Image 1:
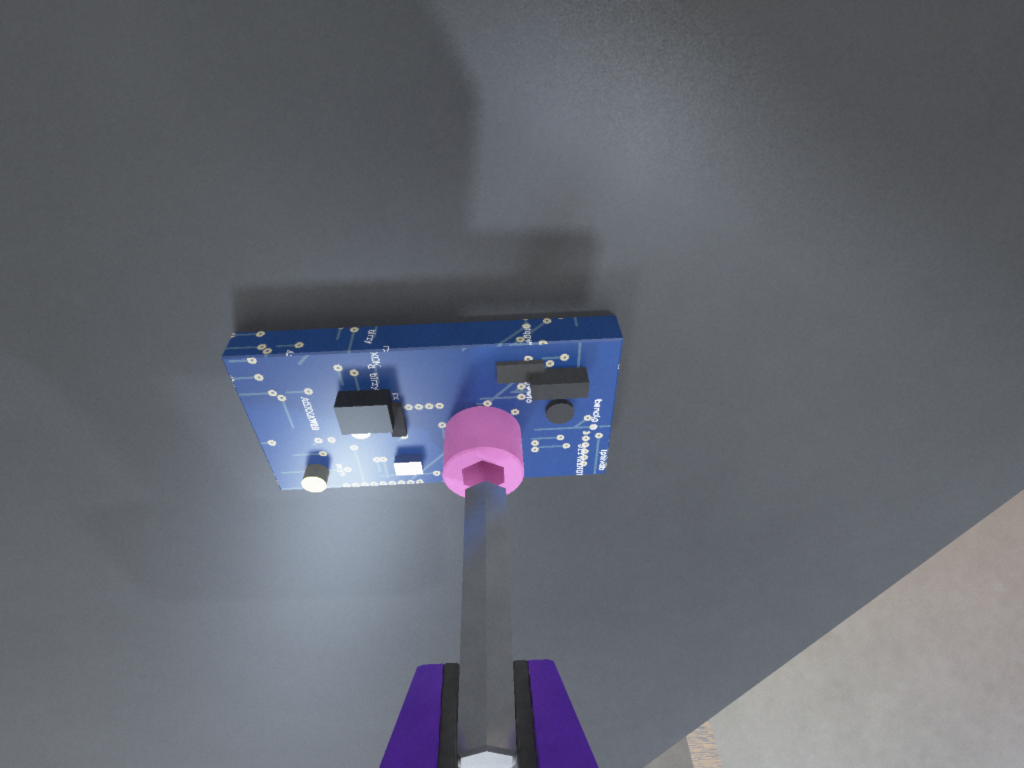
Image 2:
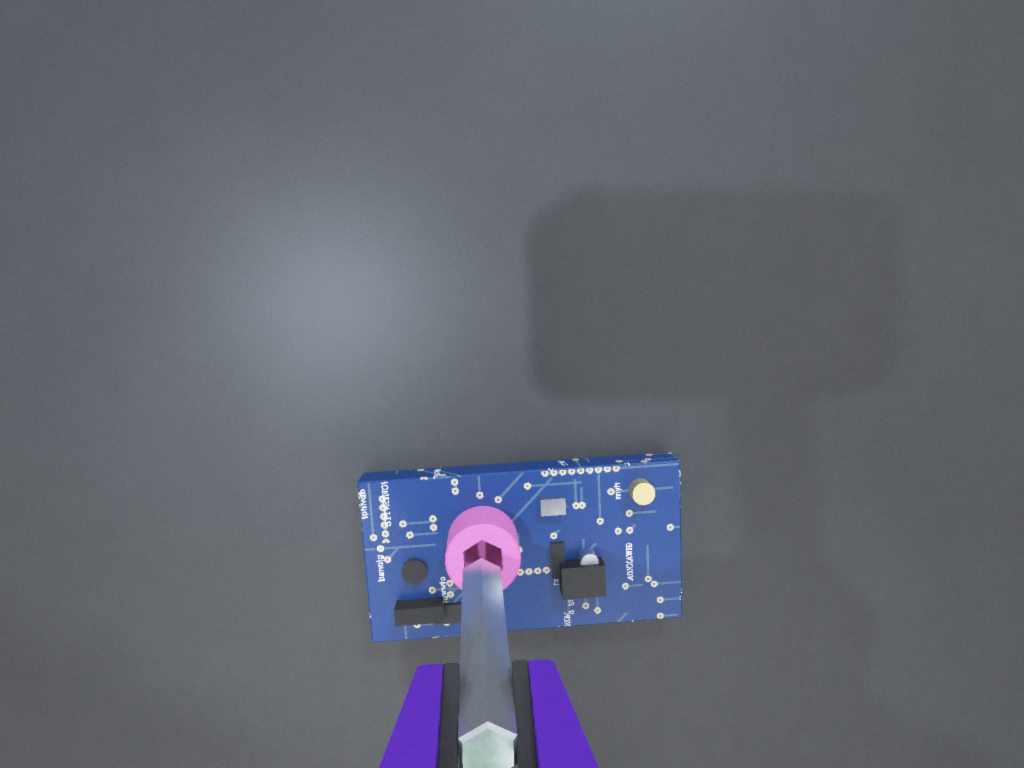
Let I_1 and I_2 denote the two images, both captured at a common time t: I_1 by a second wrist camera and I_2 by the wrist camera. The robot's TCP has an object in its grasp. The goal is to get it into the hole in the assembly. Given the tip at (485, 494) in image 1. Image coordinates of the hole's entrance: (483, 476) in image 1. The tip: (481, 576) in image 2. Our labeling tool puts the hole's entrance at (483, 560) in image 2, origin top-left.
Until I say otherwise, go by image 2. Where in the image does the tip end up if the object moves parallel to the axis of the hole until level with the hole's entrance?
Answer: (481, 565)
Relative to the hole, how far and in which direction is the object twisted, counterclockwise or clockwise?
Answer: It's twisted 2.4° clockwise.
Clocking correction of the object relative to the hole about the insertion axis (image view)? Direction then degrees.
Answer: CCW 2.4 deg
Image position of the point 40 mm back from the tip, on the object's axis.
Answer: (487, 725)
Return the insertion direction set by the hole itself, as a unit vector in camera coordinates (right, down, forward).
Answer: [-0.06, -0.13, 0.99]
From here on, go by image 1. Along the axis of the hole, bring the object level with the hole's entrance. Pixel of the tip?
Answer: (485, 472)
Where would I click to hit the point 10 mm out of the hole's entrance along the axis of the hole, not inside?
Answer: (484, 518)
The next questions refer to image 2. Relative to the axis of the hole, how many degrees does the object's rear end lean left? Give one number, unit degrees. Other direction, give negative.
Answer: -0.7
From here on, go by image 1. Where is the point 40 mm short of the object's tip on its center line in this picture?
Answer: (486, 722)
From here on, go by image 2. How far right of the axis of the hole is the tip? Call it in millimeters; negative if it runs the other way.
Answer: 0
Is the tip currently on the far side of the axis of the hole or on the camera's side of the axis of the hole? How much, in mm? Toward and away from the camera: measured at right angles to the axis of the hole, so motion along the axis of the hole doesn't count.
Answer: far side, 1 mm
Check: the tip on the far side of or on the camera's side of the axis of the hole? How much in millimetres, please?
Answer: far side, 1 mm
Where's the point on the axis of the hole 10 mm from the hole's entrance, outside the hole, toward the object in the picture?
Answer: (483, 583)
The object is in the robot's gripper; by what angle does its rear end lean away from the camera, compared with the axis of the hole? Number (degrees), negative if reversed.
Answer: 2.9
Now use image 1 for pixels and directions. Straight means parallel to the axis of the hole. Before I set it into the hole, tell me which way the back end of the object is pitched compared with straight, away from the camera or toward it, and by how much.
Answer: Toward the camera by 2.9°
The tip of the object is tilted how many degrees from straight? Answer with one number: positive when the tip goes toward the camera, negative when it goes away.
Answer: -2.9°
